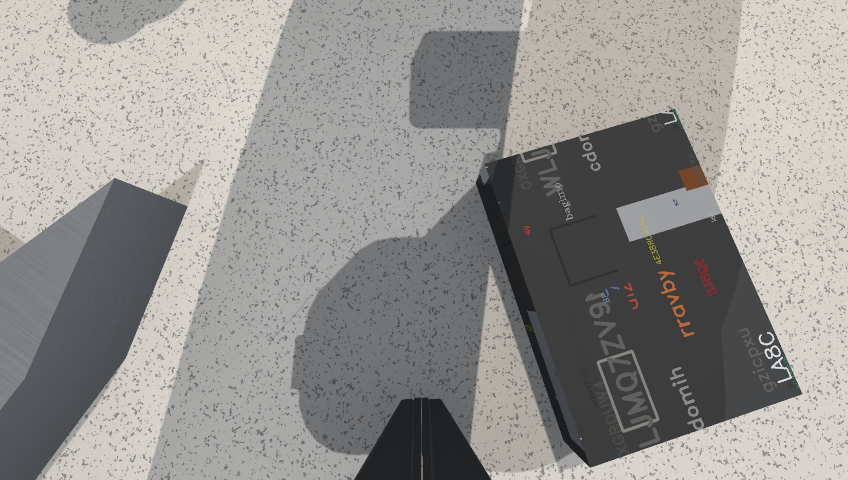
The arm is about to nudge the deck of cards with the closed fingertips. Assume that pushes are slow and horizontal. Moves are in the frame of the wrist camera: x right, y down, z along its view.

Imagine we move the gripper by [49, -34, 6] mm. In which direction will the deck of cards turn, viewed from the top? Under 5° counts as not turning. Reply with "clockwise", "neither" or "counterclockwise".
neither

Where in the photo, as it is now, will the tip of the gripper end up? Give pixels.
[577, 301]

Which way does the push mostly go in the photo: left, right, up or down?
right

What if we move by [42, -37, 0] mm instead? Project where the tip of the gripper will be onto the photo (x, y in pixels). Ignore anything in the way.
[563, 296]

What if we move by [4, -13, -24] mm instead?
[436, 416]

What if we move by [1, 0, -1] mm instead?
[424, 421]

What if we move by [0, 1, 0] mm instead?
[422, 423]
